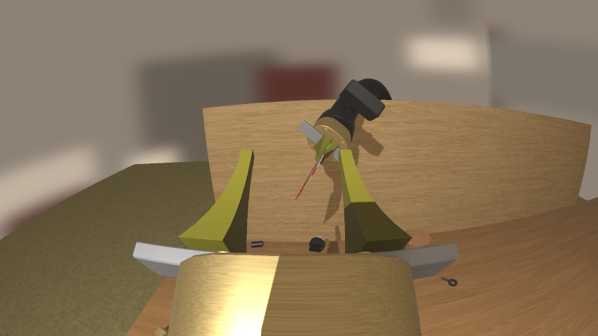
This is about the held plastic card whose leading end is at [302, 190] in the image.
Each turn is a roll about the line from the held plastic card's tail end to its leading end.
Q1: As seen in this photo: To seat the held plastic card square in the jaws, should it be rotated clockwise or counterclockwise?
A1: clockwise
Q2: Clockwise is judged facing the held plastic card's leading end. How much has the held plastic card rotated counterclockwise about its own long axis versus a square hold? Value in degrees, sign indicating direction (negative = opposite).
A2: 7.5
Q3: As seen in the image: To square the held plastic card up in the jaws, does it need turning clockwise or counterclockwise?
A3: clockwise
